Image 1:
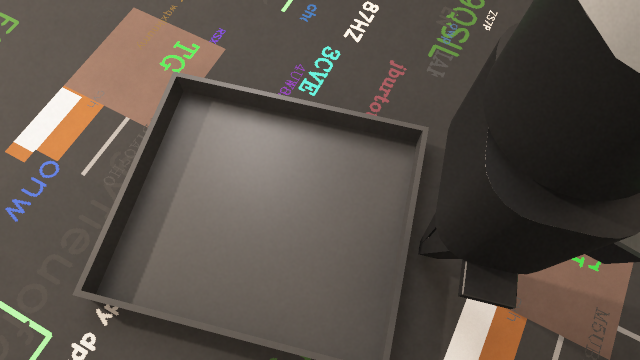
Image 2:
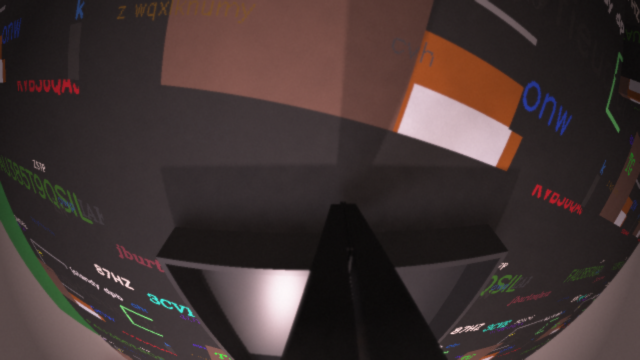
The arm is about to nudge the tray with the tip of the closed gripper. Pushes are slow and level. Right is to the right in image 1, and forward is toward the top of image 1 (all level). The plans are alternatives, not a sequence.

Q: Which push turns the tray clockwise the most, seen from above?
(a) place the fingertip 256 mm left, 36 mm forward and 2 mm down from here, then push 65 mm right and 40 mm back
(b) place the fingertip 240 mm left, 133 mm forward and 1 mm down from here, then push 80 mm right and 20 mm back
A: (b)

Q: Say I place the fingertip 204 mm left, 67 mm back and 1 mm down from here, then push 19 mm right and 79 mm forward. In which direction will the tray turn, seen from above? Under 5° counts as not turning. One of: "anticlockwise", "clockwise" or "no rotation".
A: clockwise

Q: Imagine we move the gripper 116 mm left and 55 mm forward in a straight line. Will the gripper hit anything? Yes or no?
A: Yes

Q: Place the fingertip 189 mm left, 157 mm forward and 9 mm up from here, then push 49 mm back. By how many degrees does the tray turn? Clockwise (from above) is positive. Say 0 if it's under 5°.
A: -10

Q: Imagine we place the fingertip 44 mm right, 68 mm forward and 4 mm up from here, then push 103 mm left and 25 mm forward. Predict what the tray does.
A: It slides, and turns counterclockwise by about 15° (seen from above).
